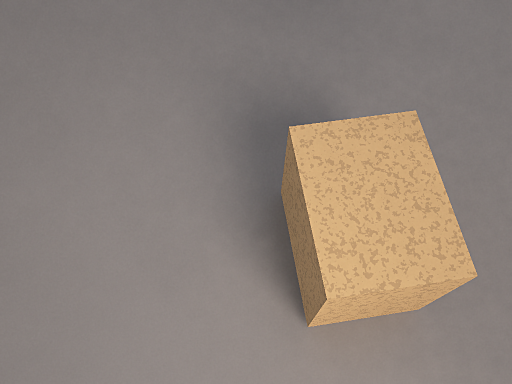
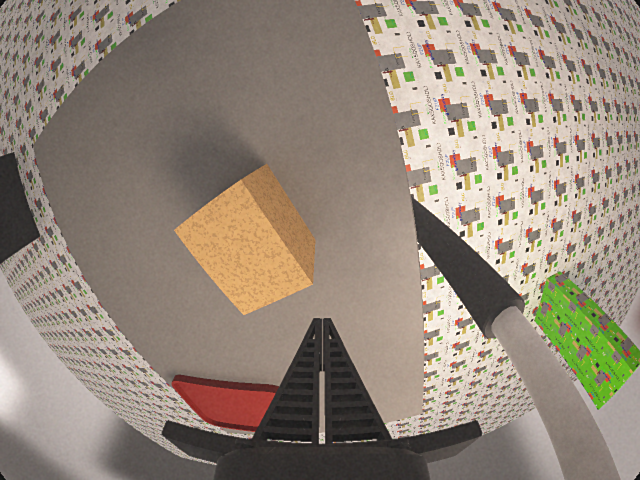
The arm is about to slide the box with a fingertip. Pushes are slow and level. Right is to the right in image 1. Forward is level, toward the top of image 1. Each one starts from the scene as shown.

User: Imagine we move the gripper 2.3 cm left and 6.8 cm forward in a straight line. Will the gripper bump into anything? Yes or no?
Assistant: No

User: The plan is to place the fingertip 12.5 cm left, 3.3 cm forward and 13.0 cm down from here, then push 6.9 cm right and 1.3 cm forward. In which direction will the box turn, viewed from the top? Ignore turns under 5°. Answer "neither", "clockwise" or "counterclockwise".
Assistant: clockwise

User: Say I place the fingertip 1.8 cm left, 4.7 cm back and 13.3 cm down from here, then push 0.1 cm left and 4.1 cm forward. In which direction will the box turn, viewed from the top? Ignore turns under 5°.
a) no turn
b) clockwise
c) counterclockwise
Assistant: c
